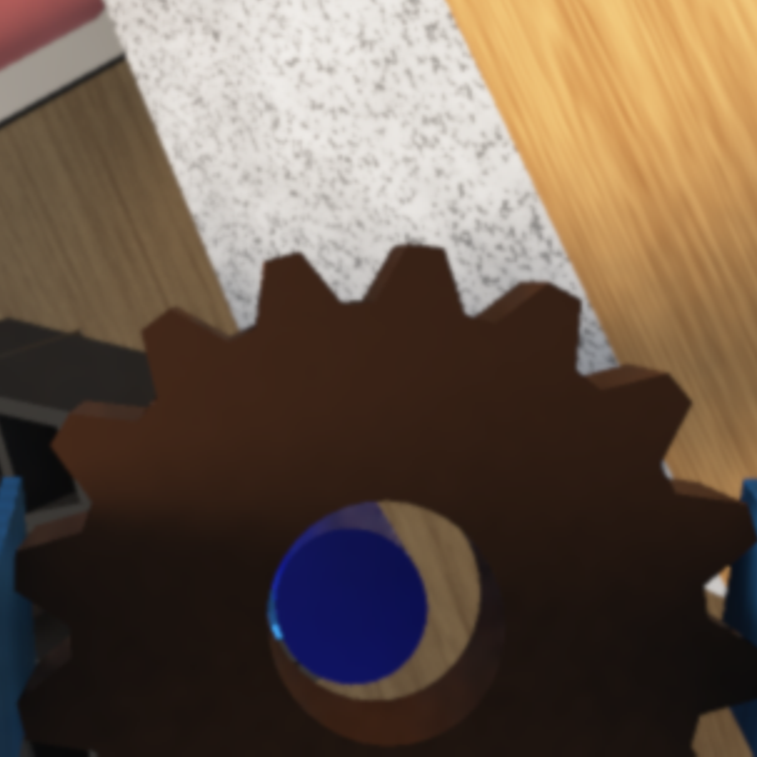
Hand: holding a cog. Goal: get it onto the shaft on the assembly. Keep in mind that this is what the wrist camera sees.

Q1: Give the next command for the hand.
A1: Shift the cog 5.2 mm toward the bottom of the picture. Then push it straight on.
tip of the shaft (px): (351, 606)
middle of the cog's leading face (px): (371, 589)
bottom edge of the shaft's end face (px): (352, 685)
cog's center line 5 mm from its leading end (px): (379, 607)
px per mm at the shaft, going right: 11.6
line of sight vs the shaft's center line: 15°
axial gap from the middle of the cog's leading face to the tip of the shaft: 15.3 mm
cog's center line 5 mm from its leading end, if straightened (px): (379, 607)
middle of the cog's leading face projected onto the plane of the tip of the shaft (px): (352, 544)
